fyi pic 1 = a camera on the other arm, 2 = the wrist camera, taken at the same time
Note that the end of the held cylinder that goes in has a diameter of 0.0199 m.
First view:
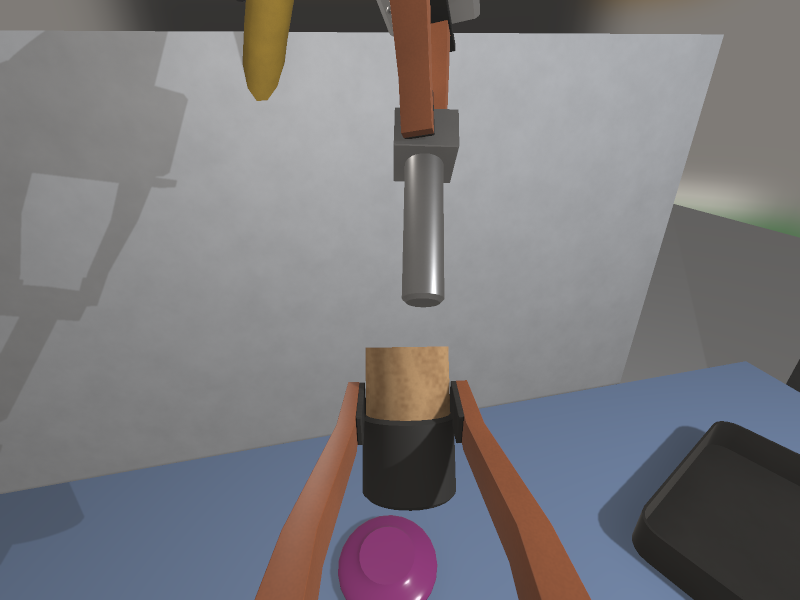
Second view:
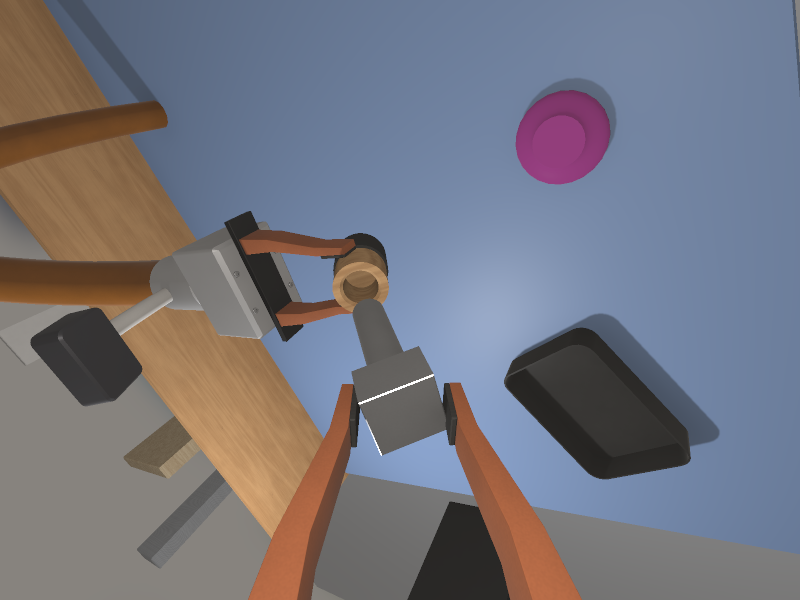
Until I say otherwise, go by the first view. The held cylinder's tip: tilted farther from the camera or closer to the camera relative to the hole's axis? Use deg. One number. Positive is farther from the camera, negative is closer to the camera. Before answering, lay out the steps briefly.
Tip at [422, 303]
50 mm back along its center line: [423, 206]
If it were straight, that would be at [420, 199]
The difference has a component of 5.7 px farther from the camera
At about 0.76 px/mm, that's 5.7 / 0.76 = 7.5 mm
Its rear end leans asin(7.5 / 50) = 9° that way, so its tip points closer to the camera
Final answer: -9
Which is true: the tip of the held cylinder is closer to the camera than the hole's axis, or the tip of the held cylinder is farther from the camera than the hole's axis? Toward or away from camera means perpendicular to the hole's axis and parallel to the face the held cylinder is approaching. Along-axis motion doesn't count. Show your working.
The first view: tip at [422, 303], hole at [406, 347]
The second view: tip at [367, 311], hole at [360, 288]
Let g be the gap along the axis, d the offset away from the first view's camera, and s the offset to the right in the first view
s ≈ 7.7 mm
In the first view it looks 20.2 mm out along the axis: 1.0 g = 20.2
In the second view it looks 4.5 mm across the axis (right is positive): 0.96 d + 0.26 s = 4.5
Solving: g = 20.2 mm, d = 2.6 mm
Final answer: Farther
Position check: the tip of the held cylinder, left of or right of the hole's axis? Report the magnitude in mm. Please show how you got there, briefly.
Tip at [422, 303], hole at [406, 347]
Gap along the axis ≈ 20.2 mm
Pushed straight in, it lands at [423, 346]
Its miss has a component of 17.0 px right
Scale that way ≈ 2.2 px/mm
Offset = 17.0 / 2.2 = 7.7 mm
Final answer: 7.7 mm right
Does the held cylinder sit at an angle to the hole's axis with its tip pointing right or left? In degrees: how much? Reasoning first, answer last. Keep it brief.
Tip at [422, 303]
50 mm back along its center line: [423, 206]
If it were straight, that would be at [420, 199]
The difference has a component of 3.2 px right
At about 2.04 px/mm, that's 3.2 / 2.04 = 1.6 mm
Its rear end leans asin(1.6 / 50) = 2° that way, so its tip points left
Final answer: 2° left
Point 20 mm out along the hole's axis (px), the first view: [406, 303]
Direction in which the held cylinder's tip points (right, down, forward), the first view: [-0.02, 0.96, -0.27]
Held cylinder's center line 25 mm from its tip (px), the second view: [375, 331]
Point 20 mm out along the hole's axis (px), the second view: [360, 301]
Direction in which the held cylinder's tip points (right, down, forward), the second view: [-0.24, -0.42, 0.87]
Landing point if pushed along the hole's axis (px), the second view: [367, 297]
